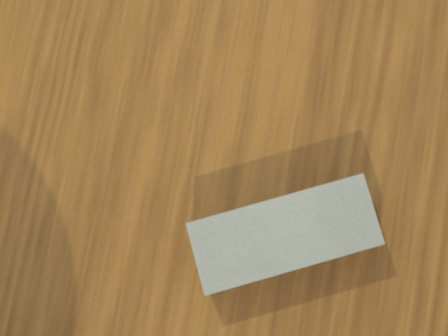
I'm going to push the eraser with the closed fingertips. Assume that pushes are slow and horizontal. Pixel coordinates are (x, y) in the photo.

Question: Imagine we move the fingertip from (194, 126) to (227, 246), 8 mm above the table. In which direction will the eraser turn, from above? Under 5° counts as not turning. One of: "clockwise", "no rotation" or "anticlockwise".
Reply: anticlockwise
